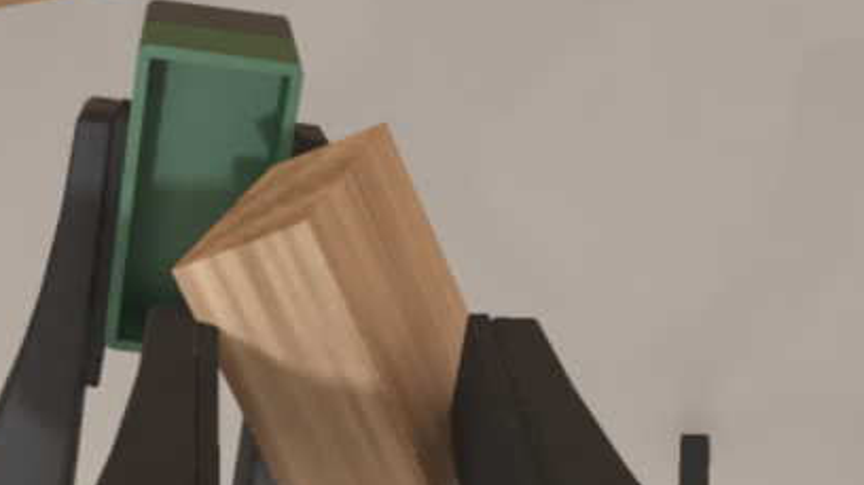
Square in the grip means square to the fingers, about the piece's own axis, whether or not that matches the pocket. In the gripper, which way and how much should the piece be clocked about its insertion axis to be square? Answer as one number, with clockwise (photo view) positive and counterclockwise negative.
29°

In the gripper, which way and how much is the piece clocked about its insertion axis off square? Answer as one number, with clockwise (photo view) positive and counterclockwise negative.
-29°

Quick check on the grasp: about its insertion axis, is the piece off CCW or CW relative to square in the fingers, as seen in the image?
CCW

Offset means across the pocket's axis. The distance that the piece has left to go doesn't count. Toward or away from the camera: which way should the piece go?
Toward the camera

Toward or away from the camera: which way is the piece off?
Away from the camera

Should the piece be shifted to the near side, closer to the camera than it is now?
Yes

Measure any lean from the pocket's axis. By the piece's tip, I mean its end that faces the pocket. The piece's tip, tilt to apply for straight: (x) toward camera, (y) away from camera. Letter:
x

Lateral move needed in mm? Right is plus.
-19.8 mm

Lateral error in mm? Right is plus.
19.8 mm

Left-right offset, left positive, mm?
-19.8 mm

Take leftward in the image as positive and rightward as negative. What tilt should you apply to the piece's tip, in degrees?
19°

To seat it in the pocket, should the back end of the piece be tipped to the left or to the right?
right

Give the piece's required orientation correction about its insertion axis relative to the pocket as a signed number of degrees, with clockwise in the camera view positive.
35°
